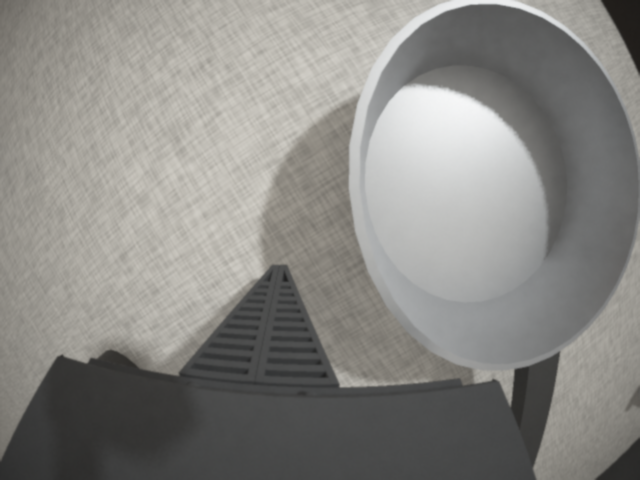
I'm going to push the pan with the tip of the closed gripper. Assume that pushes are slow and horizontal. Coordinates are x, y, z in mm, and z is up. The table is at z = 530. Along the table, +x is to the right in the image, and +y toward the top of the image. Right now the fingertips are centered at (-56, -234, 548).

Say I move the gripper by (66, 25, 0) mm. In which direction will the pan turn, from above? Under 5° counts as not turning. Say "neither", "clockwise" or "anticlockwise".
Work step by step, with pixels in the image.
The push goes from (280, 276) to (416, 226).
In the image, it goes mostly right.
The center of mass is at (503, 198).
The push's line passes through the center of mass.
Pushing right, through the center of mass, slides it with almost no turn.
Answer: neither
